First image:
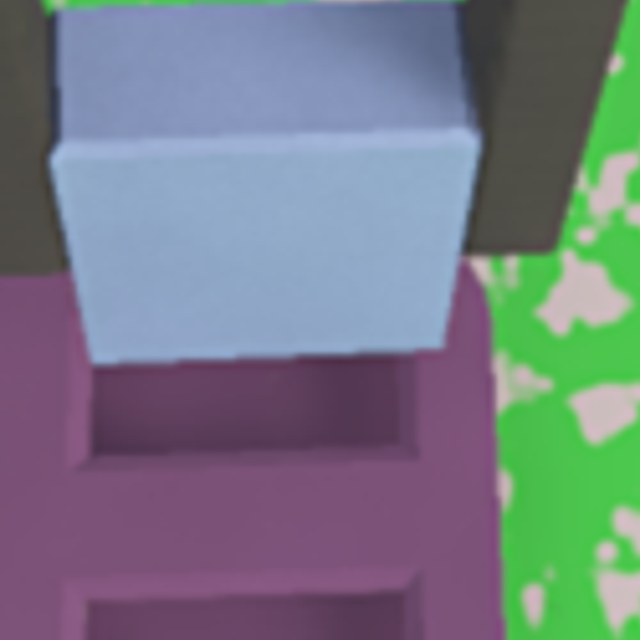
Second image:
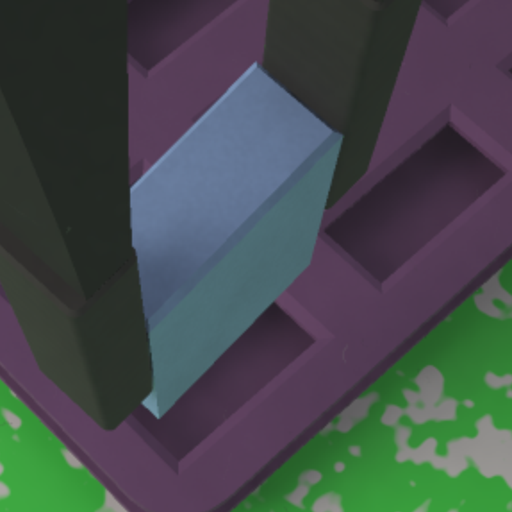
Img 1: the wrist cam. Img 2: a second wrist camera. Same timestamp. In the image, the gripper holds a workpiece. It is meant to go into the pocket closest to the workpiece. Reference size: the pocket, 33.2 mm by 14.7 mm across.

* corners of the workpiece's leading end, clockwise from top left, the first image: (99, 246), (419, 234), (429, 344), (102, 358)
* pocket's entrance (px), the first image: (241, 383)
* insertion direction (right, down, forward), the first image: [0.04, 0.26, 0.96]
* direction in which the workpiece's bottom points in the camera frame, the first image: [-0.06, 0.32, 0.94]
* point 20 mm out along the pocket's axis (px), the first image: (217, 299)
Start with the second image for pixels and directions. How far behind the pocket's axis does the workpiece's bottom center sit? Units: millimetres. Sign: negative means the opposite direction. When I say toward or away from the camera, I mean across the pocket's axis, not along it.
-2.9
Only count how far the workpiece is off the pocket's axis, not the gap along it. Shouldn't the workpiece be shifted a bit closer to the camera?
No
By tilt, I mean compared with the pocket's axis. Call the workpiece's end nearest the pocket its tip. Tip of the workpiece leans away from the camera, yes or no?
Yes
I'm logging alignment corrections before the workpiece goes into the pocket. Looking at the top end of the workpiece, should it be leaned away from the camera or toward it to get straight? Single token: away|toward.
away
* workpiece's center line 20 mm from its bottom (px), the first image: (262, 173)
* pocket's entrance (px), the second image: (220, 368)
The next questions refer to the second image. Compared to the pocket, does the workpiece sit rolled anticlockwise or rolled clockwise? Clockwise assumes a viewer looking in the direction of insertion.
anticlockwise
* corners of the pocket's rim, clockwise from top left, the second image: (120, 400), (259, 280), (318, 336), (178, 459)
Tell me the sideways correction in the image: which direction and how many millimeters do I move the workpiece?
Right, 3.9 mm
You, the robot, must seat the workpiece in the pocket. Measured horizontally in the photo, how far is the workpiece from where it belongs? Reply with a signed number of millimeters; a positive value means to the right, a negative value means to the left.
-3.9 mm
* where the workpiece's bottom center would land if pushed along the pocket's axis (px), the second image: (196, 381)
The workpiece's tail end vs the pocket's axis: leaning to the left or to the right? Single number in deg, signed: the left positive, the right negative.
1.1
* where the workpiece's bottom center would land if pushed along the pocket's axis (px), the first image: (286, 391)
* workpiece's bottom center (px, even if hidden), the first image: (263, 295)
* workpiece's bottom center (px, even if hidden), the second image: (201, 313)
